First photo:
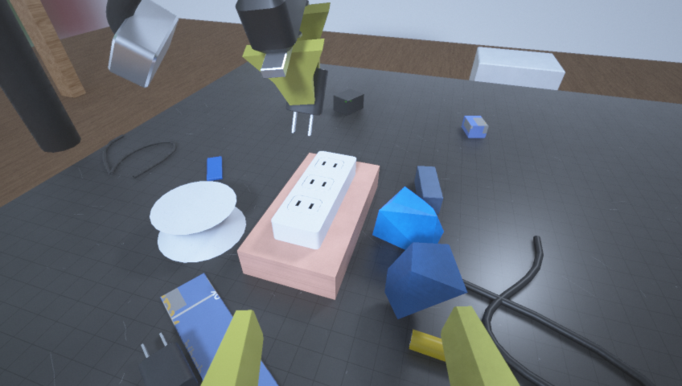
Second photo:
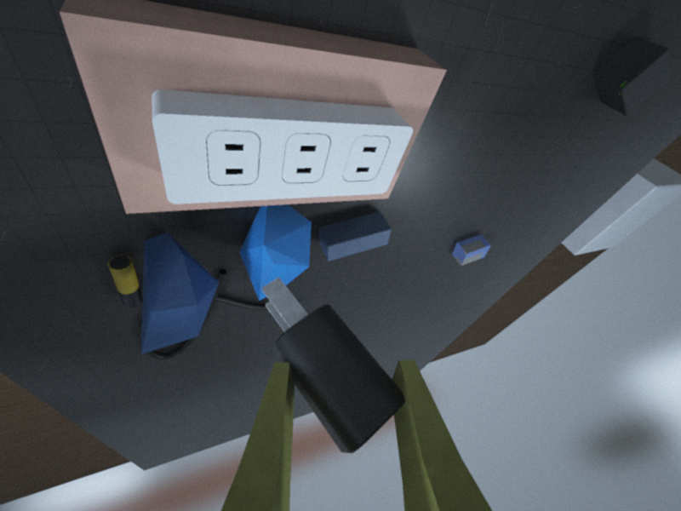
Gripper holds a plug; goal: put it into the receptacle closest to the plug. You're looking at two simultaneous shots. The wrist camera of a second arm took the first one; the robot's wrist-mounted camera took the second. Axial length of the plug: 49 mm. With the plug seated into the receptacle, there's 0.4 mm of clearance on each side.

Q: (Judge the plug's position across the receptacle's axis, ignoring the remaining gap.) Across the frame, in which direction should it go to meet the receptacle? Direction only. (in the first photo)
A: left
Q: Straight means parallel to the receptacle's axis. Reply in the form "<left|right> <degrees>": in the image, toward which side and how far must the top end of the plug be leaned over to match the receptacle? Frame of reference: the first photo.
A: left 11
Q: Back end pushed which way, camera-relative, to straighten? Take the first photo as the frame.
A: Toward the camera.
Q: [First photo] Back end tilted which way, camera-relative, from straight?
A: Away from the camera.
